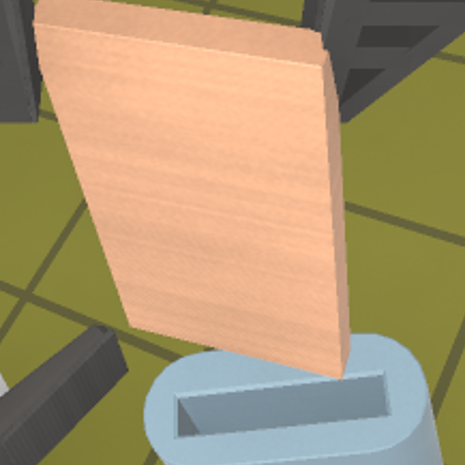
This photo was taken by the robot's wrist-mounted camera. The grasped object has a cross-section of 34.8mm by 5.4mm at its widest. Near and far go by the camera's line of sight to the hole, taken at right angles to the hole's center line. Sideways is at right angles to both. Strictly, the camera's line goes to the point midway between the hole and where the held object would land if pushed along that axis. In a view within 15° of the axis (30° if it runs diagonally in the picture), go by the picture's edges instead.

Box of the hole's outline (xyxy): [176, 373, 387, 434]
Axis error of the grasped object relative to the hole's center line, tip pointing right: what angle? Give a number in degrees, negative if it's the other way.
-7.3
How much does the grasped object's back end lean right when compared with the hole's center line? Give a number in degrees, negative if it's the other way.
7.3
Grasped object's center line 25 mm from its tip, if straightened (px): (199, 258)
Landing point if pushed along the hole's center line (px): (267, 397)
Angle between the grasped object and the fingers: 9.3 degrees
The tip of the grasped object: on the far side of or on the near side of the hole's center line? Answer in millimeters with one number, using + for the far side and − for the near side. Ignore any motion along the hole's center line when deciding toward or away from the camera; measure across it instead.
2.0
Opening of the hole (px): (278, 404)
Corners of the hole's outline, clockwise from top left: (176, 396), (381, 373), (387, 412), (176, 434)
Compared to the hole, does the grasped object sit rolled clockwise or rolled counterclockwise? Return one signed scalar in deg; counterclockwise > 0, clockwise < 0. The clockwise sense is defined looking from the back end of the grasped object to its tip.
-19.4
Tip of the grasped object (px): (237, 337)
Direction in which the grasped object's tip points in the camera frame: [0.15, 0.67, 0.73]
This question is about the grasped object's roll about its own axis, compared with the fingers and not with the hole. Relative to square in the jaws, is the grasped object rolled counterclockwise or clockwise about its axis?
Clockwise
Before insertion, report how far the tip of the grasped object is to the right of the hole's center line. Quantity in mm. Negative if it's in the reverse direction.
-1.3
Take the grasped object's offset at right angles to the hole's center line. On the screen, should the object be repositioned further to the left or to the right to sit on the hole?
It should be repositioned further to the right.
